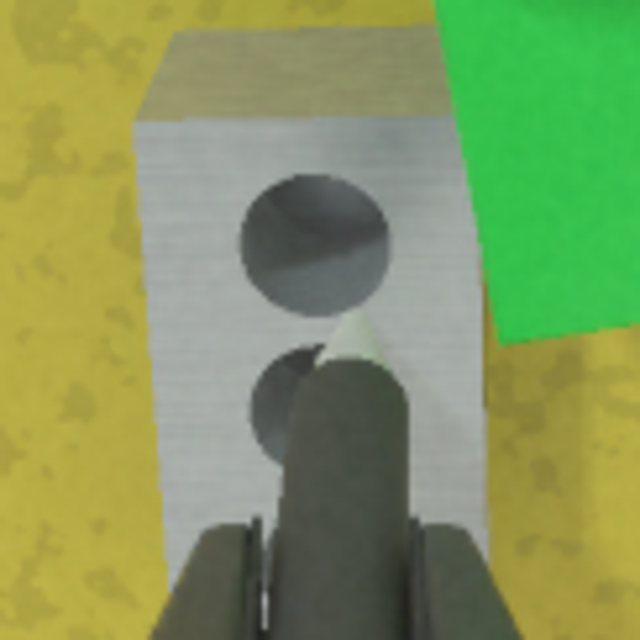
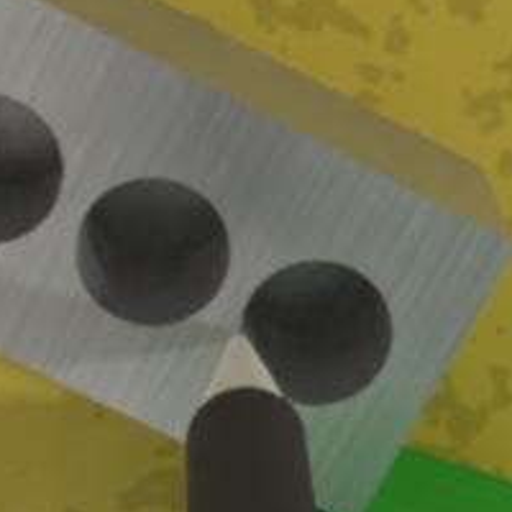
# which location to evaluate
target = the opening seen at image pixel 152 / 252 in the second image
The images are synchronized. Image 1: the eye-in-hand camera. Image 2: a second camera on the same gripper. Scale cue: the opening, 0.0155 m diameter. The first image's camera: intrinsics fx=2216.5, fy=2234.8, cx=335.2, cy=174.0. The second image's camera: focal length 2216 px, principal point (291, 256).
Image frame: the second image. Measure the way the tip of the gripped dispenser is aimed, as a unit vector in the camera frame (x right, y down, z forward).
[-0.05, -0.34, 0.94]

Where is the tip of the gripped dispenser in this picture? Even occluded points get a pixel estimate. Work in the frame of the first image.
(355, 317)

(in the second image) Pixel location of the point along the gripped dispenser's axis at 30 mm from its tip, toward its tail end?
(248, 471)

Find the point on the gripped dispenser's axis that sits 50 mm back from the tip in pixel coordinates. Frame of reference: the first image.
(342, 546)

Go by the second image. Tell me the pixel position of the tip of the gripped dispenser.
(238, 343)

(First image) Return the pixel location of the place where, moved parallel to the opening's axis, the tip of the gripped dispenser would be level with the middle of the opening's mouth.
(356, 308)

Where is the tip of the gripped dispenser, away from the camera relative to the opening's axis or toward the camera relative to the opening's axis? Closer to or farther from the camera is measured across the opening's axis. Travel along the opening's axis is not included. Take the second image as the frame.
away

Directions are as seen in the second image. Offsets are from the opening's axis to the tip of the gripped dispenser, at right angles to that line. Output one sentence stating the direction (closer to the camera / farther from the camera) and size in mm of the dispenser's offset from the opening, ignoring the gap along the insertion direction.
The dispenser is 8.5 mm farther from the camera.

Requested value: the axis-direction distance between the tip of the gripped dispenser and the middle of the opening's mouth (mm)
2.1 mm

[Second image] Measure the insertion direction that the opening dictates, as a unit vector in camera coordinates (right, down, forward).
[-0.03, -0.29, 0.96]

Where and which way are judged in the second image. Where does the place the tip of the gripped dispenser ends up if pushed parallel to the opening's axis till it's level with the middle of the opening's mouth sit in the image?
(238, 336)

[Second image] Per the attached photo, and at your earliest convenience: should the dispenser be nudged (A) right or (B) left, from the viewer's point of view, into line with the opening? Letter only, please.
B

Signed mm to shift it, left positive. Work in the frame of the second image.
8.9 mm

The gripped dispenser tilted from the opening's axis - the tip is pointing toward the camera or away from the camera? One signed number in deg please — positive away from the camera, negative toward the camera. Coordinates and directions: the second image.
-3

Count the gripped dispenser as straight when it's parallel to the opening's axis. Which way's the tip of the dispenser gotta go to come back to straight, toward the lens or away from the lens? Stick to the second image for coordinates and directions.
Away

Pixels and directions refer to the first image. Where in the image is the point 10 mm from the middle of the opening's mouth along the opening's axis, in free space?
(316, 458)

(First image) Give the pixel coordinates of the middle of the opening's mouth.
(323, 413)

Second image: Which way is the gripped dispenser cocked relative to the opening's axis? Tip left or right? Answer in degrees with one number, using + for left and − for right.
1

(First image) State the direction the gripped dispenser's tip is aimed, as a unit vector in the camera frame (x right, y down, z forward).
[0.03, -0.30, 0.95]

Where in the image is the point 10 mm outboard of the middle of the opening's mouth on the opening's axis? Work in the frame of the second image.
(149, 282)
